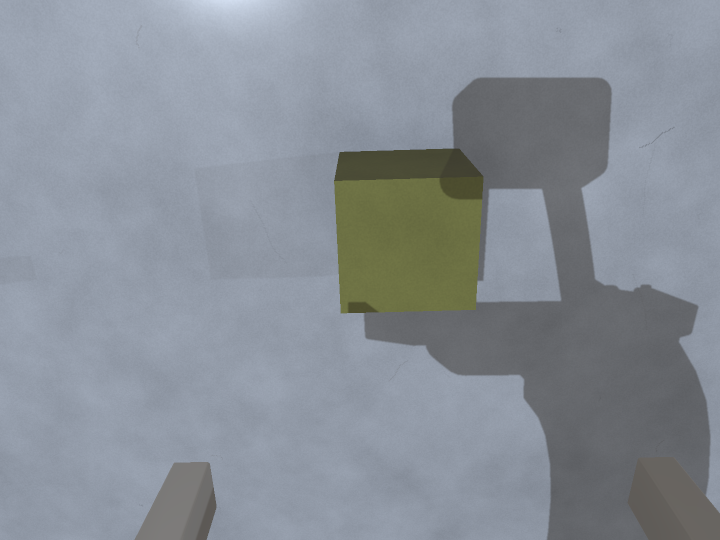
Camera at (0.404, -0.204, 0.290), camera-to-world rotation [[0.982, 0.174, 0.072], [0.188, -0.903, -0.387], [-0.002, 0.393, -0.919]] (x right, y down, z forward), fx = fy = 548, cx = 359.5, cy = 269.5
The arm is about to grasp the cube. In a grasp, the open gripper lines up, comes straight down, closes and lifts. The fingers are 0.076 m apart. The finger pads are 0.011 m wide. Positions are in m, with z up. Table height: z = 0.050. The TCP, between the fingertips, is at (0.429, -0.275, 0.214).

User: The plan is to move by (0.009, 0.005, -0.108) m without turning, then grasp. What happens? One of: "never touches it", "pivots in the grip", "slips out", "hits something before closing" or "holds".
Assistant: never touches it
